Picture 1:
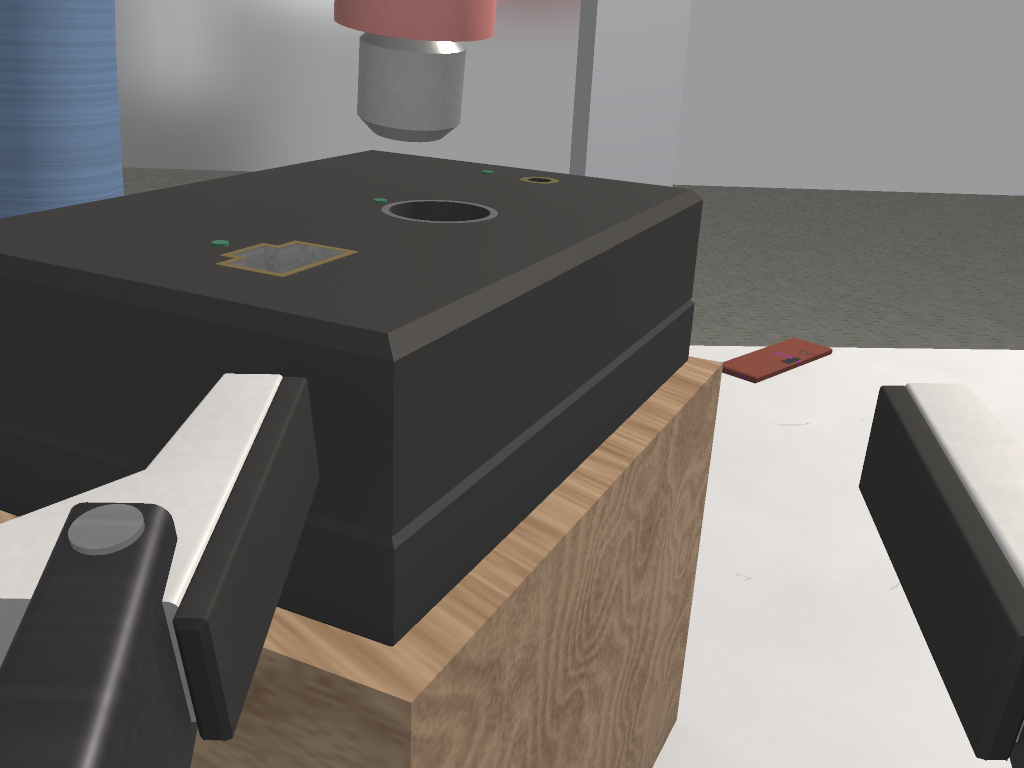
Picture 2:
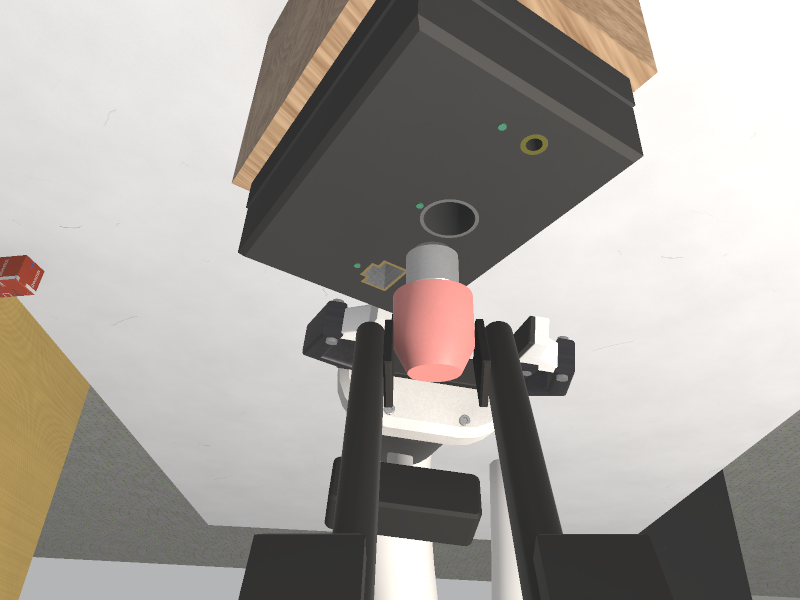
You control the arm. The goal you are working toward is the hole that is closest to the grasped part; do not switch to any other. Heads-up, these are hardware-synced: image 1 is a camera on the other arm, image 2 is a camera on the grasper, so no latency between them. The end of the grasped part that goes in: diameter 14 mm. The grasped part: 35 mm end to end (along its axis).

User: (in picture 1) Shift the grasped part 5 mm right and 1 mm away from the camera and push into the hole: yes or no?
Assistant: No. Tilt the grasped part's back end 3 deg left and 7 deg away from the camera, pivoting on its leading end. Then make that move, and slide it straight in.
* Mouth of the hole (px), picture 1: (439, 211)
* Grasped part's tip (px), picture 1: (408, 132)
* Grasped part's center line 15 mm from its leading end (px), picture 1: (414, 17)
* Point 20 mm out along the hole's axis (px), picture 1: (443, 64)
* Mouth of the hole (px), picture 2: (449, 219)
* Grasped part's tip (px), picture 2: (431, 250)
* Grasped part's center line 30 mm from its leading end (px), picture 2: (434, 354)
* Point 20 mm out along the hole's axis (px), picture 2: (449, 277)
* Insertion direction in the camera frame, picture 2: [0.05, -0.84, 0.55]
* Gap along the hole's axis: 11 mm
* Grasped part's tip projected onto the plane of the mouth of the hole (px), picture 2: (432, 220)
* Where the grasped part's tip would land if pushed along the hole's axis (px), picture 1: (407, 211)
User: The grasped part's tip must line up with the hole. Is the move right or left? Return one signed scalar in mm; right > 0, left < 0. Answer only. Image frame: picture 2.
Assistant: +5
